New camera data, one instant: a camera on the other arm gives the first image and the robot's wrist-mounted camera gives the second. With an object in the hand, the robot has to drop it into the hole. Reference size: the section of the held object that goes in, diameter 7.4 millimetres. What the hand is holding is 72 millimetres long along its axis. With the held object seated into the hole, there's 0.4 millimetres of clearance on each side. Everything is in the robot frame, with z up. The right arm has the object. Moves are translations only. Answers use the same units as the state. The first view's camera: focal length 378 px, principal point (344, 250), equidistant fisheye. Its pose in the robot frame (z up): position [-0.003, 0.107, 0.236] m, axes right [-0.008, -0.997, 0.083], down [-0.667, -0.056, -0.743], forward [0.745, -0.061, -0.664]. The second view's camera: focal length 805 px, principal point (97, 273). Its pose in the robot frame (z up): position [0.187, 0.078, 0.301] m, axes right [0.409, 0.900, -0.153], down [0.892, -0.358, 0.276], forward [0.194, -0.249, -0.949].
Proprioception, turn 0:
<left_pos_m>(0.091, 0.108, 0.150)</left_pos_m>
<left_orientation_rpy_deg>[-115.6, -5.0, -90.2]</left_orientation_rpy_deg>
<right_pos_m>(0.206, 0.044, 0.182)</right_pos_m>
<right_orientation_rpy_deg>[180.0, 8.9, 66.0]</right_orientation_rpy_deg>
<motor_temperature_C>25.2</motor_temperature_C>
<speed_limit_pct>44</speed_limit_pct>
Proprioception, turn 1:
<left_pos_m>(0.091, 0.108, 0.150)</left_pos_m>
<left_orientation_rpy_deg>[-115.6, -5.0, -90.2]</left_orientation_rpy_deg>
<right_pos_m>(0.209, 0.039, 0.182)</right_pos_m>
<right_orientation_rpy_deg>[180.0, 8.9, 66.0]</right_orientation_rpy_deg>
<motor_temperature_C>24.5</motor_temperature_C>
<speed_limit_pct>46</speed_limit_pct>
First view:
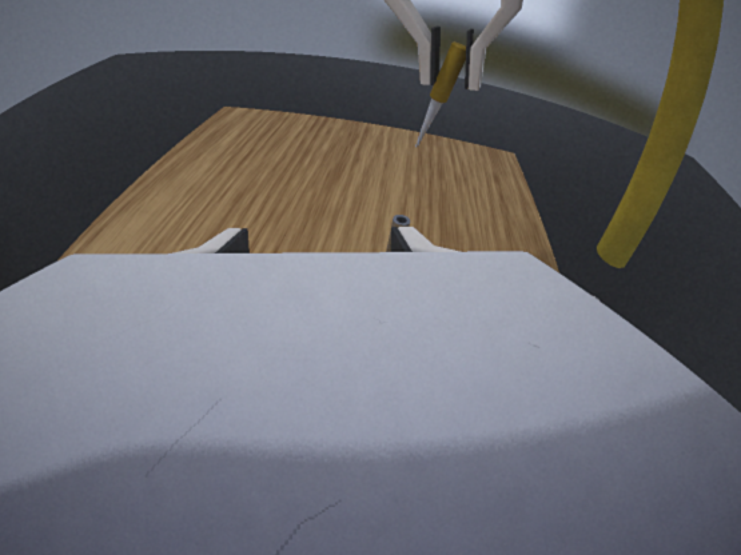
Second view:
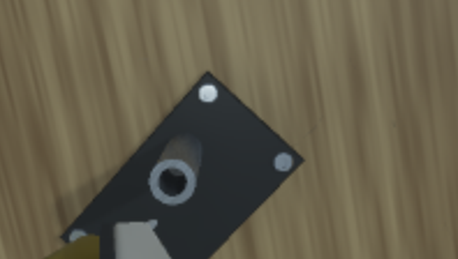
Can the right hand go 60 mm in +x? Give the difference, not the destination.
(0.060, 0.000, 0.000)
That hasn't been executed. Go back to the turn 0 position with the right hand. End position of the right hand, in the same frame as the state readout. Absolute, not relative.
(0.206, 0.044, 0.182)
